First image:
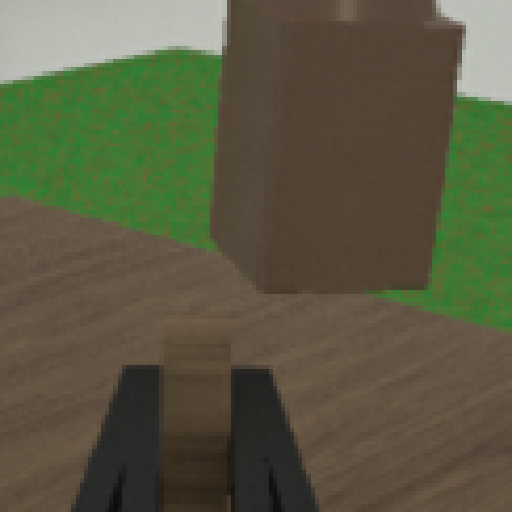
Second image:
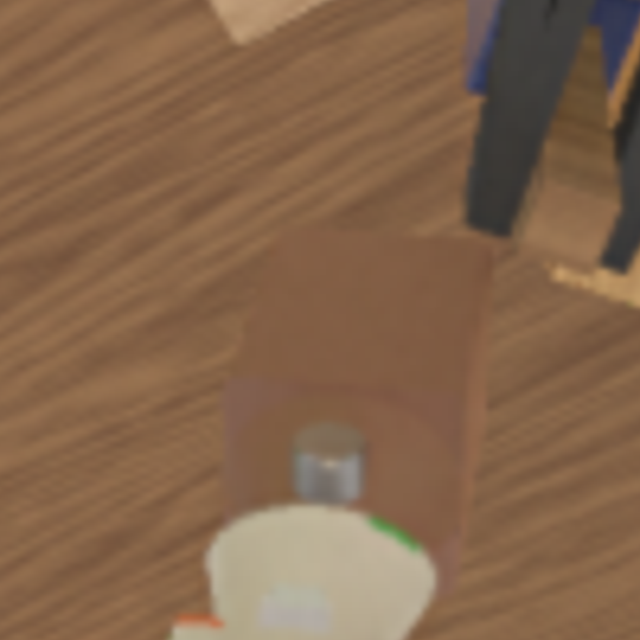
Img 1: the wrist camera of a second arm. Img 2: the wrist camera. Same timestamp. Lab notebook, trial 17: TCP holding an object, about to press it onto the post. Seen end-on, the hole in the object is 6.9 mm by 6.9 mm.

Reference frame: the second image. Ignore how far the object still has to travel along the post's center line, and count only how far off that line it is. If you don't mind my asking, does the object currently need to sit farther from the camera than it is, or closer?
closer
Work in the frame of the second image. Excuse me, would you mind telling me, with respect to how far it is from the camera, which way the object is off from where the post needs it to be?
Too far from the camera
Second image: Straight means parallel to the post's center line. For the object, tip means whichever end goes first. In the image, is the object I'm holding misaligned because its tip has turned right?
Yes
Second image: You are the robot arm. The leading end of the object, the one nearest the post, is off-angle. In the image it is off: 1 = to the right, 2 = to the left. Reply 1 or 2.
1
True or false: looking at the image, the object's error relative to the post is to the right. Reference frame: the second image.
False
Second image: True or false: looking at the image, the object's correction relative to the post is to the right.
True
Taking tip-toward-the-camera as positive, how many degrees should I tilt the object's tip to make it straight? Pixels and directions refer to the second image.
-3 degrees
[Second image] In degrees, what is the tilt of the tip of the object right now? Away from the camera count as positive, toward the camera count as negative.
-3°
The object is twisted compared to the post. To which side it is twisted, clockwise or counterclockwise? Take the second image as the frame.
Counterclockwise
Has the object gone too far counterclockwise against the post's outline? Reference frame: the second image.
Yes
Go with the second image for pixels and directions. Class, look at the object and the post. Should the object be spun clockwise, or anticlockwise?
clockwise
